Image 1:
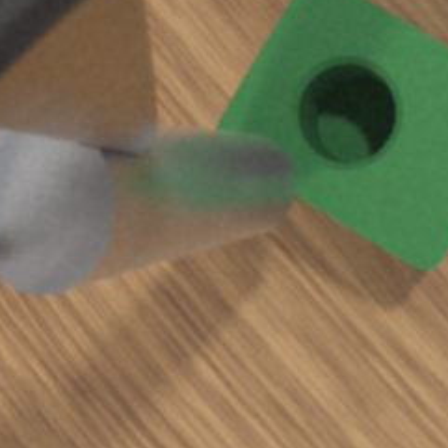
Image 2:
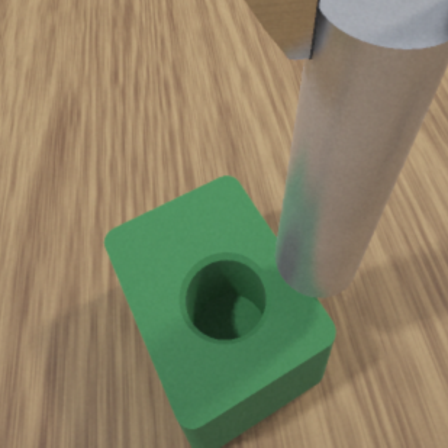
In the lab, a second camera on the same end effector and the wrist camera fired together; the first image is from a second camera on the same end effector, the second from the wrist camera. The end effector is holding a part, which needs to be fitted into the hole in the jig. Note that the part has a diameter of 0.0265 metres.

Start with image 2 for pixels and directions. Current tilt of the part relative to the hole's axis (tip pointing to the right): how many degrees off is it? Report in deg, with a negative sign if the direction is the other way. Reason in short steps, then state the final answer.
Tip at x=315, y=257
50 mm back along its center line: x=341, y=170
If it were straight, that would be at x=330, y=168
The difference has a component of 10.0 px to the right
At about 4.0 px/mm, that's 10.0 / 4.0 = 2.5 mm
Its back end leans asin(2.5 / 50) = 3° that way, so its tip points to the left
Answer: -3

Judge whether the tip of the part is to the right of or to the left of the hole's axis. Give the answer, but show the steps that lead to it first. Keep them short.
Tip at x=315, y=257, hole at x=225, y=295
Gap along the axis ≈ 17.8 mm
Pushed straight in, it lands at x=312, y=280
Its miss has a component of 86.2 px to the right
Scale that way ≈ 2.89 px/mm
Offset = 86.2 / 2.89 = 29.8 mm
Answer: Right

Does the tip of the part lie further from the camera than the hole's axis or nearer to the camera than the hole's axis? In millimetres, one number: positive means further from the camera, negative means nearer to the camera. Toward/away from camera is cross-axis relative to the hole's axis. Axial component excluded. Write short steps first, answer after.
Tip at x=315, y=257, hole at x=225, y=295
Gap along the axis ≈ 17.8 mm
Pushed straight in, it lands at x=312, y=280
Its miss has a component of 20.1 px further from the camera
Scale that way ≈ 2.82 px/mm
Offset = 20.1 / 2.82 = 7.1 mm
Answer: 7.1

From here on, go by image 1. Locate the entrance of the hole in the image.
x=345, y=112

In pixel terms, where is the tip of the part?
x=247, y=184

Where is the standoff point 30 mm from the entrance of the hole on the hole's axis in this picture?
x=328, y=103

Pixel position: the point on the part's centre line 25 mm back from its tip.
x=214, y=187

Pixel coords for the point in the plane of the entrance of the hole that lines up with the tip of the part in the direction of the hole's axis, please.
x=263, y=183

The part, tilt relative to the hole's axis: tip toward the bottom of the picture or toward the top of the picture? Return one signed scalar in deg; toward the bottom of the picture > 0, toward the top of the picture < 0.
-1
